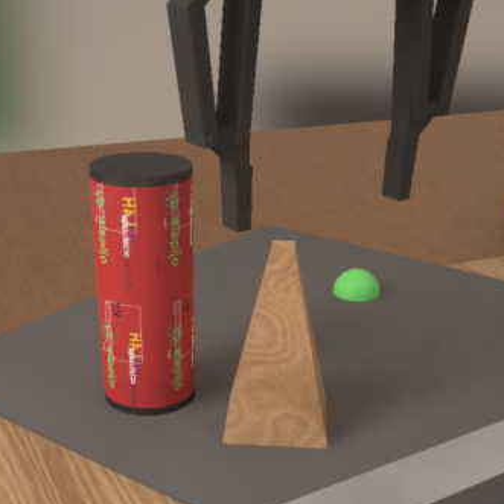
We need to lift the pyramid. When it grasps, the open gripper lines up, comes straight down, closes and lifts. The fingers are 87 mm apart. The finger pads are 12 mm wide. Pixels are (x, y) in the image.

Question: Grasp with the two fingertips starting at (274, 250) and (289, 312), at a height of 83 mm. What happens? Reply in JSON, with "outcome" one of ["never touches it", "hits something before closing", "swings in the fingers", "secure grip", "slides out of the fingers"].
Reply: {"outcome": "secure grip"}
